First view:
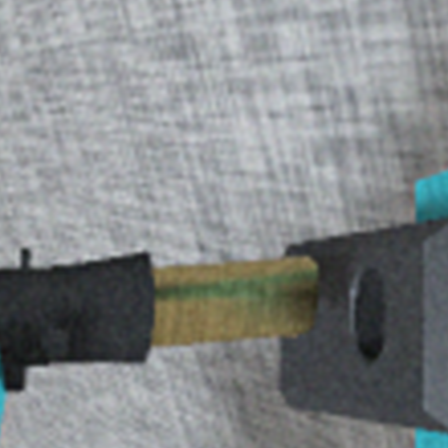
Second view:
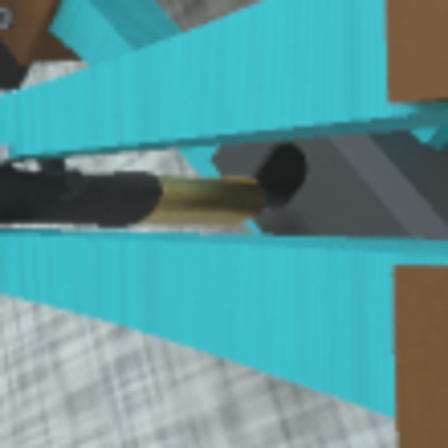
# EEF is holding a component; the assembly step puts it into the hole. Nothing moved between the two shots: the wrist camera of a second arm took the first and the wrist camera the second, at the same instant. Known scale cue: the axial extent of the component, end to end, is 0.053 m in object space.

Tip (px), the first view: (307, 295)
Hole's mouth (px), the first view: (367, 314)
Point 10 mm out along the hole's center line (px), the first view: (279, 314)
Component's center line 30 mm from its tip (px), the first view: (14, 319)
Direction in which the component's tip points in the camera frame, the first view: [0.93, -0.08, 0.35]
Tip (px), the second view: (241, 202)
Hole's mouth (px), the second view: (278, 177)
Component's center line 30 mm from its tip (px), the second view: (38, 198)
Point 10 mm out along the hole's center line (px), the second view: (211, 179)
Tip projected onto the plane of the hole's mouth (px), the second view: (279, 201)
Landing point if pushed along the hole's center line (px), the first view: (356, 295)
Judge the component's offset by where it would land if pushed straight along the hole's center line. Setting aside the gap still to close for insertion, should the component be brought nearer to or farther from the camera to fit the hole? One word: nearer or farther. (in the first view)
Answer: nearer
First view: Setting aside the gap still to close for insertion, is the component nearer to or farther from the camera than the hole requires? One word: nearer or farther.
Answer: farther
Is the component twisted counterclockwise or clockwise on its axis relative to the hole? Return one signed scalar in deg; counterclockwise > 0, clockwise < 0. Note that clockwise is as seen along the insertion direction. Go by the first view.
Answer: -28
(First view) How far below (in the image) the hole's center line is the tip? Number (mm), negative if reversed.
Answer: -2
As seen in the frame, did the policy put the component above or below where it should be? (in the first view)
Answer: Above
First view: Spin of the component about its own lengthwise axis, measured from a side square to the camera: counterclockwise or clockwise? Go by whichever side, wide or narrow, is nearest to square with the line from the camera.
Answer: Clockwise
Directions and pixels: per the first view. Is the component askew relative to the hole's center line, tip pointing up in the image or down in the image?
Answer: Up
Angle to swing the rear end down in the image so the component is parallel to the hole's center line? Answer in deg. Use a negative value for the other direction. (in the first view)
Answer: -5
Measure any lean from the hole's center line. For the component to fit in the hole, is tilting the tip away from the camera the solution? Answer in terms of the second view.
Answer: No
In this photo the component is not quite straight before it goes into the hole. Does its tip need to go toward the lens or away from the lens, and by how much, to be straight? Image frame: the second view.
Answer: Toward the lens, 4°
